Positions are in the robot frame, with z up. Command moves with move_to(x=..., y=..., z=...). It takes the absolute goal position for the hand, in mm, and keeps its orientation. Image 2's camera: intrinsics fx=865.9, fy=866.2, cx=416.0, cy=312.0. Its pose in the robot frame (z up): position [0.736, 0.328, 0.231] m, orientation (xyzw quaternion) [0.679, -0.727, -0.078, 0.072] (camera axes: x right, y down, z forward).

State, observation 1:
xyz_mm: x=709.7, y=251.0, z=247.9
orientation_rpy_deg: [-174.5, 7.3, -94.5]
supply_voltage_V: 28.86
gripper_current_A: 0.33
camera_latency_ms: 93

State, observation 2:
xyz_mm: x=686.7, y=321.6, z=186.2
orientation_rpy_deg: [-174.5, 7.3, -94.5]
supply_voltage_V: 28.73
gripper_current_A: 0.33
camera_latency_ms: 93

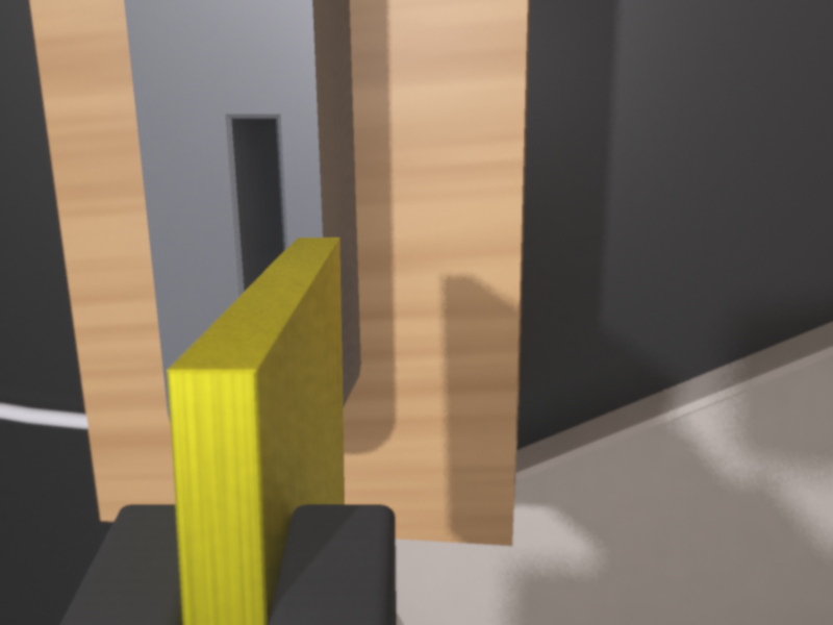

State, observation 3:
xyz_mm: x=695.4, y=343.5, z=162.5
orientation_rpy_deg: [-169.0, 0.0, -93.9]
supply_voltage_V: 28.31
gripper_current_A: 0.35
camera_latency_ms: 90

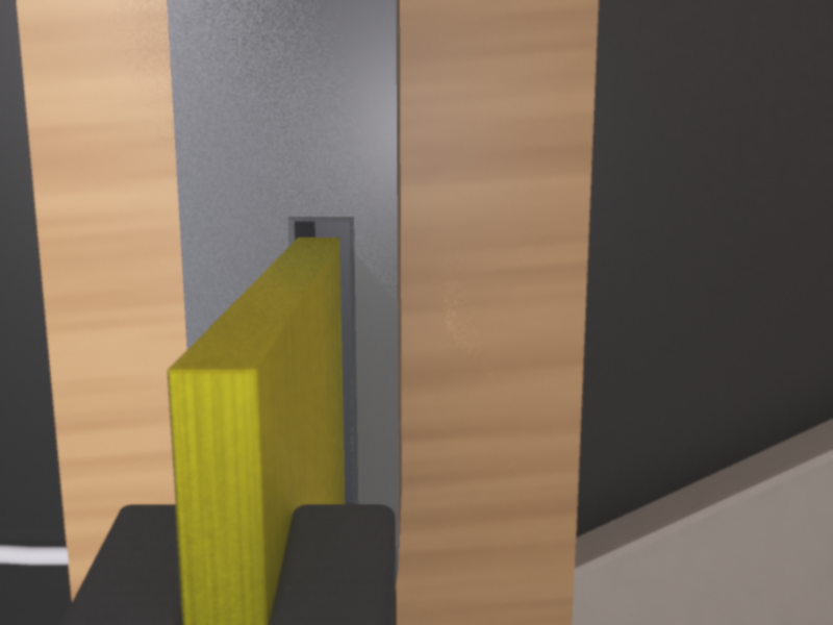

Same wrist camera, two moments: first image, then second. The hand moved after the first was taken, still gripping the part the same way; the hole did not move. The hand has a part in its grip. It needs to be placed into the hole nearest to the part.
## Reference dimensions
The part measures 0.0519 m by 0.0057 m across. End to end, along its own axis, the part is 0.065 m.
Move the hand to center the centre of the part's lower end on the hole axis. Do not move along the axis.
move_to(x=696.2, y=343.4, z=162.5)
